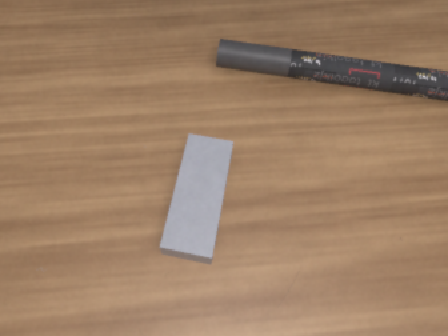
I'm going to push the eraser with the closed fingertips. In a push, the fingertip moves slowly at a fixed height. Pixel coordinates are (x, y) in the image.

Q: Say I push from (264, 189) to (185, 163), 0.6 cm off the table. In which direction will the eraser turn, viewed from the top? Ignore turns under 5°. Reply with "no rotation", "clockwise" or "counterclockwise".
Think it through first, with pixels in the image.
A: In the image, it goes mostly left.
The center of mass is at (199, 195).
The push's line passes above the center of mass.
Pushing left, above the center of mass, turns it counterclockwise.
Answer: counterclockwise
